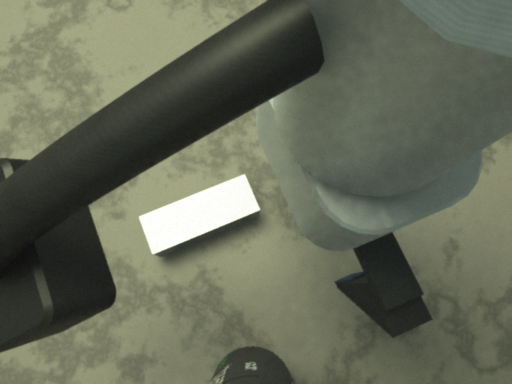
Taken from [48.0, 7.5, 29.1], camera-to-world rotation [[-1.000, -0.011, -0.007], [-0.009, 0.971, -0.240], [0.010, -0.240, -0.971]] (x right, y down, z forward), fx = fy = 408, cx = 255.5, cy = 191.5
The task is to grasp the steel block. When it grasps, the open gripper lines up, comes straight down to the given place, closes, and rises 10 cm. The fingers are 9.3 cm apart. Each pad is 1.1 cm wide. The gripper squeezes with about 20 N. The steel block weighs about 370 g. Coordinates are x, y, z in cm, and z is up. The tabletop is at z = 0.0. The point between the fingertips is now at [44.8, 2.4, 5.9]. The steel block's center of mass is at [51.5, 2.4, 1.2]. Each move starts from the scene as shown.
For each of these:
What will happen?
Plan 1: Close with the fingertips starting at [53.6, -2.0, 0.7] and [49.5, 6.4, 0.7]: It's held firmly, and lifts cleanly.
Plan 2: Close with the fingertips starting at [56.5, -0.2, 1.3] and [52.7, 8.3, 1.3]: It's held firmly, and lifts cleanly.
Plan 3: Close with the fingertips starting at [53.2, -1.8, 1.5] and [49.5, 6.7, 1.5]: It's held firmly, and lifts cleanly.
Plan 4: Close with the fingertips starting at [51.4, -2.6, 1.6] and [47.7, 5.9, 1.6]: It's held firmly, and lifts cleanly.
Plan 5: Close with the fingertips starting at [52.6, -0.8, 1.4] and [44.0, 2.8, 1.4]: It slips out as the fingers close.
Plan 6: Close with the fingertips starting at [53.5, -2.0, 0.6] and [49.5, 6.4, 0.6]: It's held firmly, and lifts cleanly.
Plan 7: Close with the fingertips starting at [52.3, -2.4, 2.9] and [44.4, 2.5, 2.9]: The fingers miss it, and close on air.
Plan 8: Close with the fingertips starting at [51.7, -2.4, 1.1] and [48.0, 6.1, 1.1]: It's held firmly, and lifts cleanly.
